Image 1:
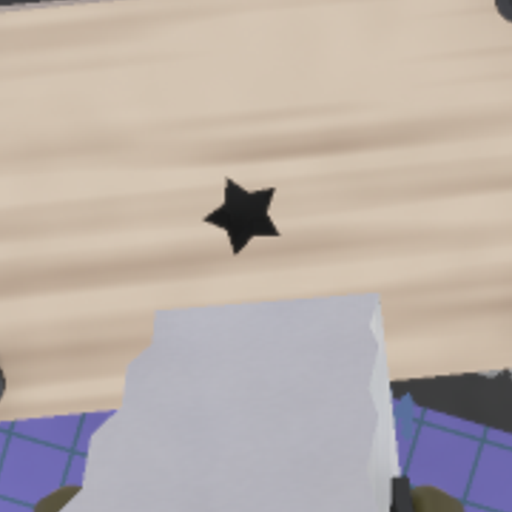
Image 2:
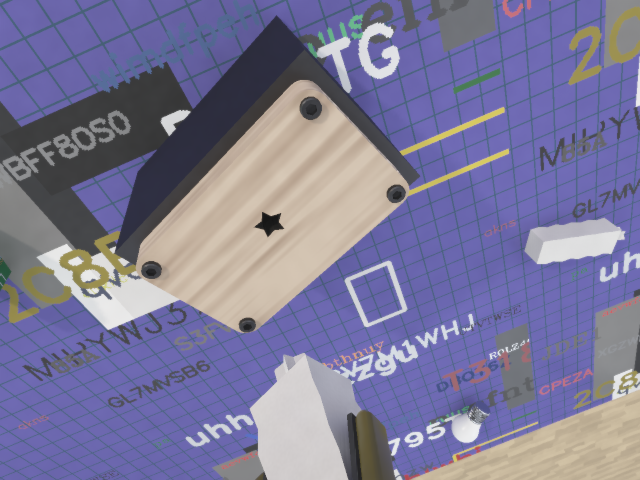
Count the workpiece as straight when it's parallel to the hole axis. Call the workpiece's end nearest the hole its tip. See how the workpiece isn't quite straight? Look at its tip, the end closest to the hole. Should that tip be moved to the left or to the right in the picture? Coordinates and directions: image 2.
Right

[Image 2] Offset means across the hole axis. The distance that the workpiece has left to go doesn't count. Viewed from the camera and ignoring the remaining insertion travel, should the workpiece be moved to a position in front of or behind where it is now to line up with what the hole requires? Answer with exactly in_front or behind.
in_front

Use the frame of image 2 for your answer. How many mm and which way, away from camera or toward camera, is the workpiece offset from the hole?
4.6 mm away from the camera.

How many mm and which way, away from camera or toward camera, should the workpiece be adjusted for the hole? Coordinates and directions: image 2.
4.6 mm toward the camera.

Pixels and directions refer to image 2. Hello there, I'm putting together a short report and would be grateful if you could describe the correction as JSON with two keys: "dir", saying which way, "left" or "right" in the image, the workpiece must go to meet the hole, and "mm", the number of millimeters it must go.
{"dir": "right", "mm": 1.9}

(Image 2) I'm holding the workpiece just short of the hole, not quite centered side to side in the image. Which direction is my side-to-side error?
Leftward.

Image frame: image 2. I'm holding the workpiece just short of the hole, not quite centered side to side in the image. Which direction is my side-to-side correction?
Rightward.

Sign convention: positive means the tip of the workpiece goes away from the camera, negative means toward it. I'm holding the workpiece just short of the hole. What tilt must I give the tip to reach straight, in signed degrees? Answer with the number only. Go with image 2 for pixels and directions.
-4

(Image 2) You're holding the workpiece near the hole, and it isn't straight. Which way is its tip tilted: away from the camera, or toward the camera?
away

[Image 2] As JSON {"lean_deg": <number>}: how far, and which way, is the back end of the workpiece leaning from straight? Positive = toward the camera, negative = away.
{"lean_deg": 4}
